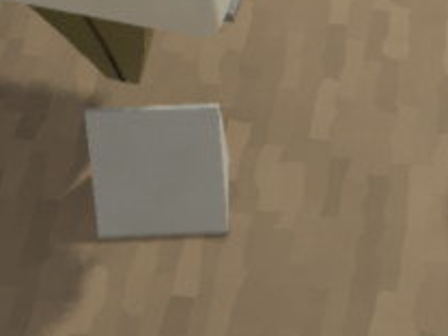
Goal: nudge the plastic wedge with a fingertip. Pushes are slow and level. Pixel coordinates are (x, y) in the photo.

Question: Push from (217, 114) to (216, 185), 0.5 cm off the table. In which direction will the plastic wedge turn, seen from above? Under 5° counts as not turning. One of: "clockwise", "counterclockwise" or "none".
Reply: clockwise
